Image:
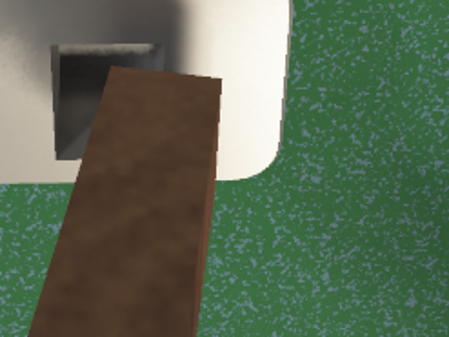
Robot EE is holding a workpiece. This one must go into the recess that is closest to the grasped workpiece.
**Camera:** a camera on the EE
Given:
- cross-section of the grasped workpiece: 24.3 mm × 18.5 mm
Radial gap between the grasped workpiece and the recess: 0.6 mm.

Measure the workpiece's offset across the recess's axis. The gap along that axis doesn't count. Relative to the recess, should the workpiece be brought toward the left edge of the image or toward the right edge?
It should be brought toward the left edge.
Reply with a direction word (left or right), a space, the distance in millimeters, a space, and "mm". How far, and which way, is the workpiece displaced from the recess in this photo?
right 9.6 mm
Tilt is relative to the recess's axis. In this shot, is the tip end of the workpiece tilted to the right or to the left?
It's tilted to the right.
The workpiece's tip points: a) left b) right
b
